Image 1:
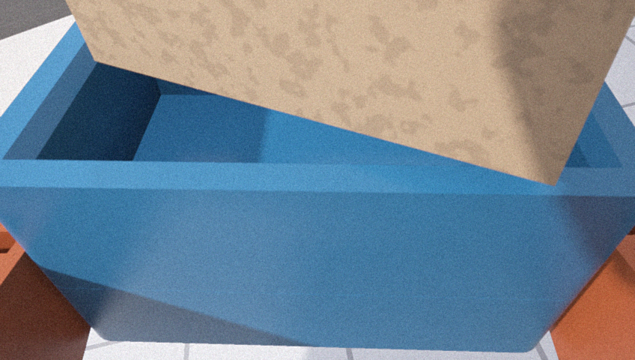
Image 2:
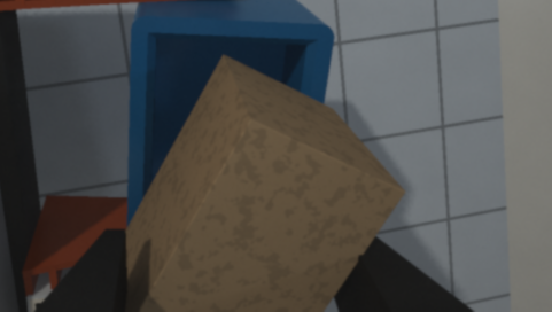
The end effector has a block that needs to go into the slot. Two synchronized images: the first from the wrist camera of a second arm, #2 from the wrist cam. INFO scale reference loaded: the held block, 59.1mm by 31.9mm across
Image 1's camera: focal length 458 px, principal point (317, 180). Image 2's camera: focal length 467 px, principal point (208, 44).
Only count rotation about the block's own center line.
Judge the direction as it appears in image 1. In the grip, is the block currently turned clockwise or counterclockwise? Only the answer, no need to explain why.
Clockwise
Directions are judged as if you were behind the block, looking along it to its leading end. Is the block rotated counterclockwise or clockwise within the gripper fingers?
Clockwise
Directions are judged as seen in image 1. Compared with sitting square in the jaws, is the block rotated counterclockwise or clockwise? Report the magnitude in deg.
Clockwise, 27 deg
